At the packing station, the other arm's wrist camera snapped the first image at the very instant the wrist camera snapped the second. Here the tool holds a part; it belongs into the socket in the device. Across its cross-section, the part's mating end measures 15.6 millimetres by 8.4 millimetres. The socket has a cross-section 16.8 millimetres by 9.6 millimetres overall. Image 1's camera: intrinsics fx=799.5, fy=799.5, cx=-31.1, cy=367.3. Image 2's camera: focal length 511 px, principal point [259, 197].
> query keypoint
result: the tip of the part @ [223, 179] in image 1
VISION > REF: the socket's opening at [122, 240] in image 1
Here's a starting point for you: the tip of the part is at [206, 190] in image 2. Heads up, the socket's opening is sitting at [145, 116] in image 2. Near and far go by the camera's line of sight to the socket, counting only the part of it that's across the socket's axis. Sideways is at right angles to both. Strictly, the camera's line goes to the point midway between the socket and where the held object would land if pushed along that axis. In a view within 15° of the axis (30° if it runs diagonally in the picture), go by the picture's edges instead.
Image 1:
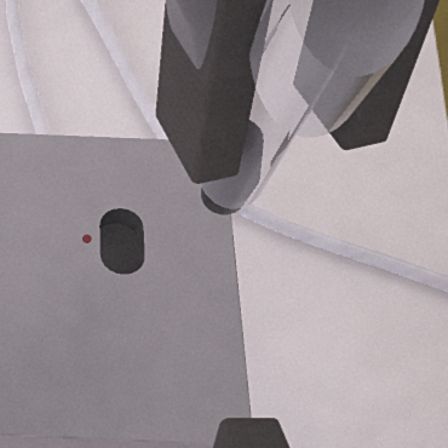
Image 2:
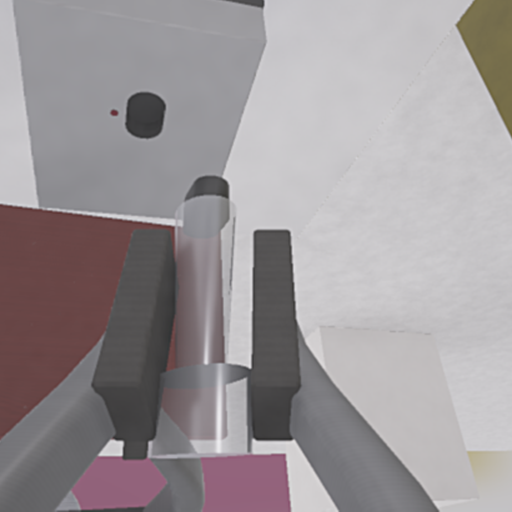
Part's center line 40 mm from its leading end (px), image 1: [306, 45]
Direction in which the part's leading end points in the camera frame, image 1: [0.01, 0.25, 0.97]
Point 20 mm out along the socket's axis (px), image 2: [140, 177]
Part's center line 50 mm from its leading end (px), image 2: [199, 421]
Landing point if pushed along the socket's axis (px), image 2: [205, 123]
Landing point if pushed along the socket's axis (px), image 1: [193, 242]
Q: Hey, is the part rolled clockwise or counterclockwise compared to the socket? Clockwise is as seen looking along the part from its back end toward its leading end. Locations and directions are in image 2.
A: Clockwise
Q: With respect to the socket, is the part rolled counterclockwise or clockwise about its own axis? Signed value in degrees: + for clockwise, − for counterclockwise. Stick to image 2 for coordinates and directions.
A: 8
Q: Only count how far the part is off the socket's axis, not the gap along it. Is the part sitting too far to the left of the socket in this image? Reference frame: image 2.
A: No
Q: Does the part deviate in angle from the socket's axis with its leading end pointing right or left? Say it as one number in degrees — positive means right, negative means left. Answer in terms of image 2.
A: 2
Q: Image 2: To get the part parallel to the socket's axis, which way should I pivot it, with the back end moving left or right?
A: Right
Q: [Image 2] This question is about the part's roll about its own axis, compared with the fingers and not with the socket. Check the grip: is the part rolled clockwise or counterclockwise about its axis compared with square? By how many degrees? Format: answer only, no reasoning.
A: Clockwise, 23°
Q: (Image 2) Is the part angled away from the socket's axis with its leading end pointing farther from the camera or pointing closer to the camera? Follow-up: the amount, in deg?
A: Closer, 9°
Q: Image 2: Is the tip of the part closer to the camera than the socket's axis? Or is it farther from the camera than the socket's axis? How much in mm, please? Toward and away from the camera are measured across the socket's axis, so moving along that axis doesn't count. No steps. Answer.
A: Farther, 1 mm
